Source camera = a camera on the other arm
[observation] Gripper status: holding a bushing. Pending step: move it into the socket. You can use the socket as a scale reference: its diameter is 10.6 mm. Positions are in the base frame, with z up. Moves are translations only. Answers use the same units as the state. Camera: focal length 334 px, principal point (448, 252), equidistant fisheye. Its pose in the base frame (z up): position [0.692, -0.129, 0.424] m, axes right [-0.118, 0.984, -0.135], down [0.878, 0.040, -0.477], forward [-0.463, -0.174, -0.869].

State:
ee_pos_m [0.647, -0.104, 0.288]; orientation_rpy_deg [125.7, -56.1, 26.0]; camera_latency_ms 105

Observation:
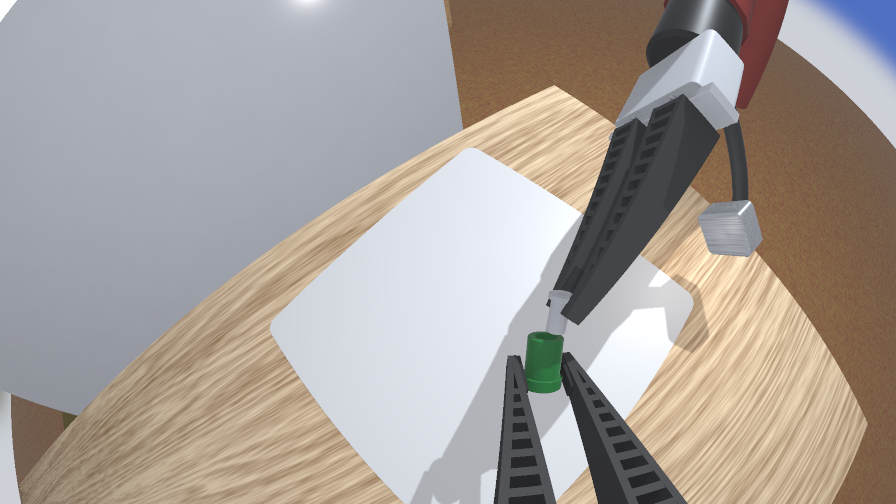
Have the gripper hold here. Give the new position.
[0.647, -0.104, 0.288]
